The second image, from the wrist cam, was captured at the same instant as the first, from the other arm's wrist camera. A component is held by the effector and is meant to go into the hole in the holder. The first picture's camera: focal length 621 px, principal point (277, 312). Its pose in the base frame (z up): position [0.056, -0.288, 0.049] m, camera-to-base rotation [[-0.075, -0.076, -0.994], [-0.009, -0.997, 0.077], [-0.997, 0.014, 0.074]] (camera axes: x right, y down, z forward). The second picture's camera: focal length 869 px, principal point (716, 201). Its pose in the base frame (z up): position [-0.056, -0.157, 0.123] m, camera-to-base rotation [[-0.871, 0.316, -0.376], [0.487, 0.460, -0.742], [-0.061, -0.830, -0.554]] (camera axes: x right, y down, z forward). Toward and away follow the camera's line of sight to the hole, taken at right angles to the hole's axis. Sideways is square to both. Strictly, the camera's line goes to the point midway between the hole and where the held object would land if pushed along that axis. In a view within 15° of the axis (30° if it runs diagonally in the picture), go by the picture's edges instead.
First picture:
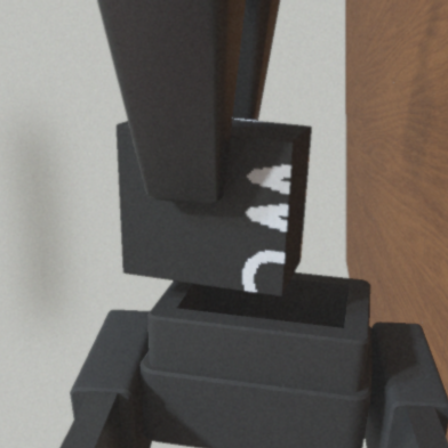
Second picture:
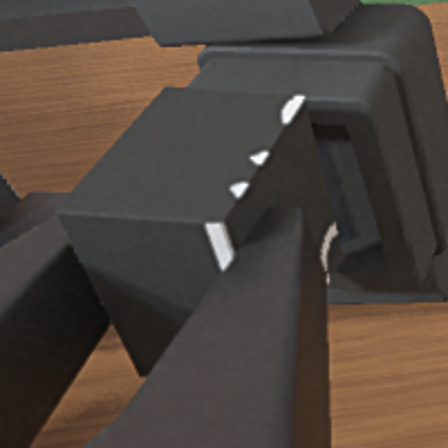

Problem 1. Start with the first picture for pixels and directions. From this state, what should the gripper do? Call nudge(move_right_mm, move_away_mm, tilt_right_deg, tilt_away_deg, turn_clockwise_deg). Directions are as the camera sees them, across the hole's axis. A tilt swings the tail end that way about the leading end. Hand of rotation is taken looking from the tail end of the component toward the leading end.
nudge(9.1, 0.2, 0, -1, -4)
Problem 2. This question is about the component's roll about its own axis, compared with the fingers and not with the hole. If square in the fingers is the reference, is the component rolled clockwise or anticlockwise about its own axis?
Clockwise
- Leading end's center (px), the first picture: (216, 268)
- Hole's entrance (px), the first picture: (267, 296)
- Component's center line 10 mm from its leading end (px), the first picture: (217, 210)
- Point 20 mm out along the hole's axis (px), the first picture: (274, 183)
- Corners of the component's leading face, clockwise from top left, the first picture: (122, 274), (161, 243), (301, 262), (281, 297)
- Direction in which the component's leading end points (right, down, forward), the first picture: [-0.06, 0.90, 0.42]
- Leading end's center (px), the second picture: (261, 175)
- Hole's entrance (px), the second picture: (308, 203)
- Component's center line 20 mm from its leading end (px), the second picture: (191, 283)
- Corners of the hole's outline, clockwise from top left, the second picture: (211, 121), (345, 124), (391, 274), (275, 271)
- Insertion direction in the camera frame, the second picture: [0.01, -0.64, 0.77]
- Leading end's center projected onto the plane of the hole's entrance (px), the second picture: (276, 152)
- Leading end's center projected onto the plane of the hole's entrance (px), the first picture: (215, 294)
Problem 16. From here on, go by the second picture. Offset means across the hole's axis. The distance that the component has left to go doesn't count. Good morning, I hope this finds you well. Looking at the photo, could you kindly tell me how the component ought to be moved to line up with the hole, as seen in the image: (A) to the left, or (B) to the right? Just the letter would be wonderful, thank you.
B
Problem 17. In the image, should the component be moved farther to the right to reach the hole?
Yes
